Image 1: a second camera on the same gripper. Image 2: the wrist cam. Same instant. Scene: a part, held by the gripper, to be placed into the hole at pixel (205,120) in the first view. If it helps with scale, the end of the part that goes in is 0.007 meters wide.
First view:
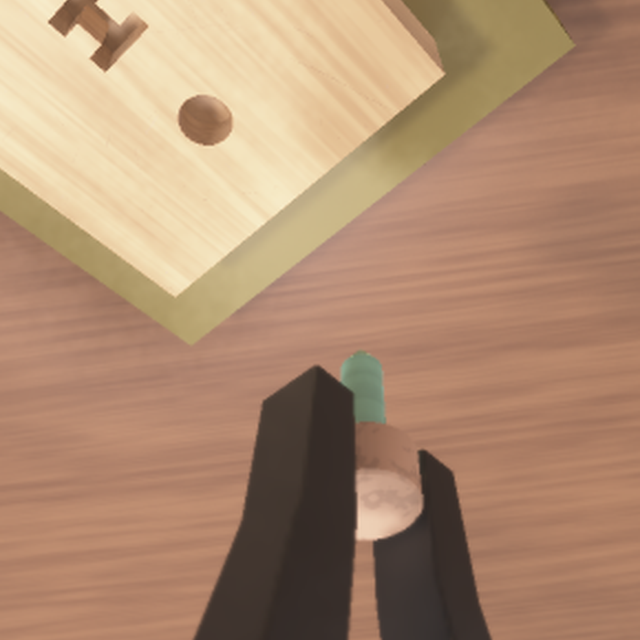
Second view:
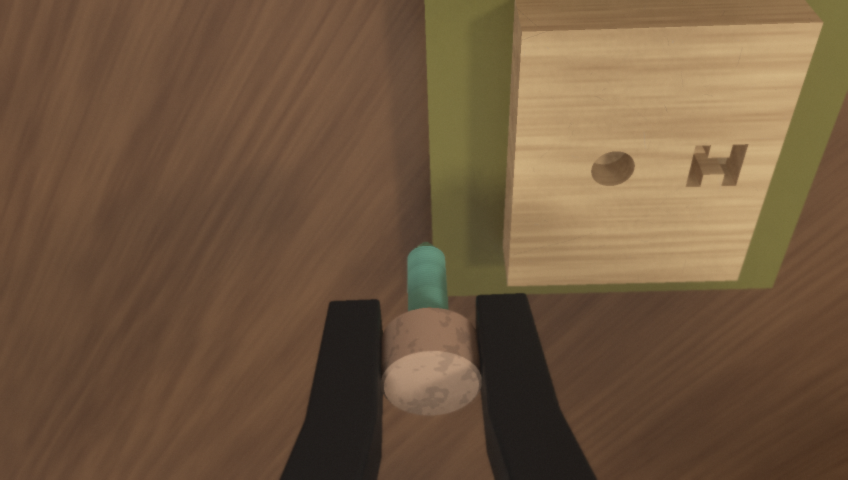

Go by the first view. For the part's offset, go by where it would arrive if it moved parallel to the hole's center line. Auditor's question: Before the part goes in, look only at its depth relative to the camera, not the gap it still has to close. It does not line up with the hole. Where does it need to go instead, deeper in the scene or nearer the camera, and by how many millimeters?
Nearer the camera, 29 mm

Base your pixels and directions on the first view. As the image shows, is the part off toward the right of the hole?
Yes

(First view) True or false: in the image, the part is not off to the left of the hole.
True
